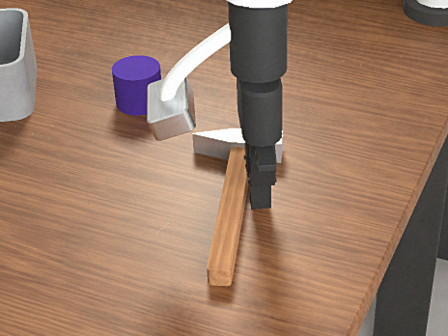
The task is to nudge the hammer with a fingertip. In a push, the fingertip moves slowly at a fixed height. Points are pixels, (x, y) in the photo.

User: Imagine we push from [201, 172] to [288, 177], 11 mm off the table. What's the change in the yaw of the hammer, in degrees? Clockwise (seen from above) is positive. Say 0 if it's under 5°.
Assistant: -60
